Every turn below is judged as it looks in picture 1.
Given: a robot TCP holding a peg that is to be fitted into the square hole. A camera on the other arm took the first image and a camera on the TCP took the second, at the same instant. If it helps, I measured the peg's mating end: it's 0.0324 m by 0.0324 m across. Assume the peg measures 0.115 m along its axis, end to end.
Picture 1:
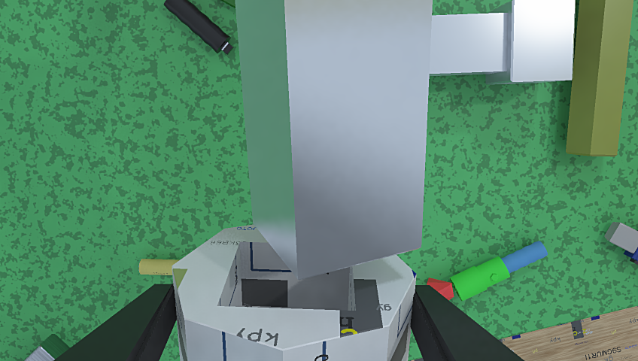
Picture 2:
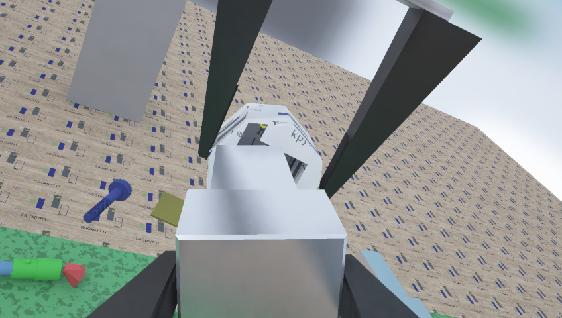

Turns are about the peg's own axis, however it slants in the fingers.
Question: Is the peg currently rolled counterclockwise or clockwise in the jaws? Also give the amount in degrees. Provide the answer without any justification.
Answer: 0.1° clockwise
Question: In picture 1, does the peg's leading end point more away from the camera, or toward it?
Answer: away
